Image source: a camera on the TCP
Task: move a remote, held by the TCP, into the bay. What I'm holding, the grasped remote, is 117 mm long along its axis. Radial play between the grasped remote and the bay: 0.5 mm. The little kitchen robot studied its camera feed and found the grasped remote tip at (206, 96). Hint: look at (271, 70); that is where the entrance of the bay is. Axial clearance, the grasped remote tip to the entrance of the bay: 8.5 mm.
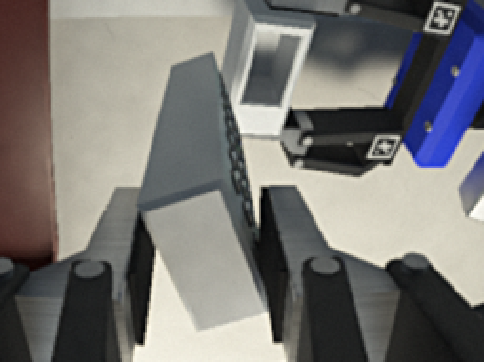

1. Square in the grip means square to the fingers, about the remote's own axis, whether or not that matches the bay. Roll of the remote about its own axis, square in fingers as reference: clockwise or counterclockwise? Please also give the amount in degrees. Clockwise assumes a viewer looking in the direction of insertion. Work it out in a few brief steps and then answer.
Across its leading end, its midline runs from (189, 102) to (223, 90)
Square in the fingers, that would run from (188, 96) to (224, 96)
So it's rolled about 18° counterclockwise
So: 18 degrees counterclockwise
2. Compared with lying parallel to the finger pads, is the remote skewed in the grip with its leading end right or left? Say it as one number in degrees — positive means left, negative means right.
0
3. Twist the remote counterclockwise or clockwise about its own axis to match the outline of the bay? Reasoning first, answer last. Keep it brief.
Across its leading end, its midline runs from (189, 102) to (223, 90)
Matched to the bay, that would run from (188, 93) to (223, 98)
So it's rolled about 27° counterclockwise
So: clockwise
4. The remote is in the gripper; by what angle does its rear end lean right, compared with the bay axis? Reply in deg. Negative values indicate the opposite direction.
-1
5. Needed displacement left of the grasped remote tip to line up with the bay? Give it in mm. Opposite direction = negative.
-28.2
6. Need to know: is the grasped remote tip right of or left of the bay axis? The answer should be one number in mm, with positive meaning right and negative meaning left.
-28.2
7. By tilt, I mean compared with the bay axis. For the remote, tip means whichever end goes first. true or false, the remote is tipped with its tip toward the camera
false
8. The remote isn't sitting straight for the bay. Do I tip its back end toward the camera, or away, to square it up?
Away
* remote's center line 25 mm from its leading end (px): (206, 116)
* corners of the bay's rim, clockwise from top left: (259, 32), (302, 37), (281, 105), (241, 102)
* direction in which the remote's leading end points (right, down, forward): [-0.05, -0.40, 0.92]
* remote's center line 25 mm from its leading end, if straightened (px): (215, 136)
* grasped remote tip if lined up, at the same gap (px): (276, 82)
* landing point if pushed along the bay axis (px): (203, 84)
